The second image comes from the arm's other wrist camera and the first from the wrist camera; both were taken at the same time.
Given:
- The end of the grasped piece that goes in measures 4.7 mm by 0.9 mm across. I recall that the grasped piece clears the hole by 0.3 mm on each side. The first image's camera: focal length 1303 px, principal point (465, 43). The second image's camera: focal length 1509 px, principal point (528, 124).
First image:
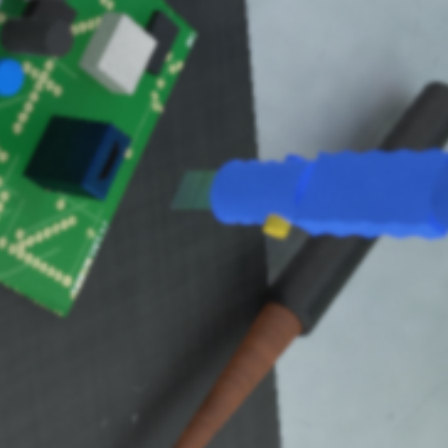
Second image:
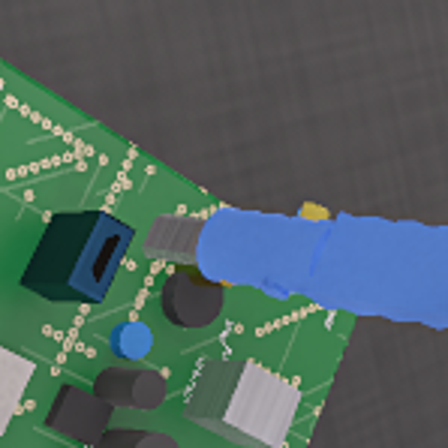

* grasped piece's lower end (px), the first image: (180, 191)
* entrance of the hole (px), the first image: (110, 162)
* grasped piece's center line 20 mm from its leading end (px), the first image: (300, 192)
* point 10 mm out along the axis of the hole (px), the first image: (174, 172)
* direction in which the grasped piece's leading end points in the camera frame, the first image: [-0.76, 0.07, 0.65]
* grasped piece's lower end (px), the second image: (151, 233)
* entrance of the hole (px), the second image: (104, 256)
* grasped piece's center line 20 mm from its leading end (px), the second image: (311, 257)
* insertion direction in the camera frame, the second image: [-0.72, 0.07, 0.69]
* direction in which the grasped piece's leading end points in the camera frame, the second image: [-0.84, -0.07, 0.55]
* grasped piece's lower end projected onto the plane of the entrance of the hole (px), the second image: (95, 235)
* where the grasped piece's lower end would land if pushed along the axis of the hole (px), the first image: (114, 179)
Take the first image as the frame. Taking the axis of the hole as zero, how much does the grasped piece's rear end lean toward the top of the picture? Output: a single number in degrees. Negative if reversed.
6
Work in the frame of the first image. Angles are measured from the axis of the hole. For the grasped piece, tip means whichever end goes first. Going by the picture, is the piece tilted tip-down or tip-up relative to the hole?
tip-down
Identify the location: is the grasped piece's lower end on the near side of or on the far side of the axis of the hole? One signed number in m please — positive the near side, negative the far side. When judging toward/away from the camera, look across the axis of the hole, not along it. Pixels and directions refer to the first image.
-0.001
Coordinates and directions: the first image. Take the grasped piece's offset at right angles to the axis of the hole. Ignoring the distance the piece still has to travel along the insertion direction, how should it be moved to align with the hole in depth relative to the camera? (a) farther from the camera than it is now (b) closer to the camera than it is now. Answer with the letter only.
b
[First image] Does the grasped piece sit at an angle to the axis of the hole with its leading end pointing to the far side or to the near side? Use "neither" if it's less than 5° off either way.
far side
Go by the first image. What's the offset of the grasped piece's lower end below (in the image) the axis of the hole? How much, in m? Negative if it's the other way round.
0.002
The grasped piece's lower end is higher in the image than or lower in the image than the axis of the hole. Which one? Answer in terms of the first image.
lower
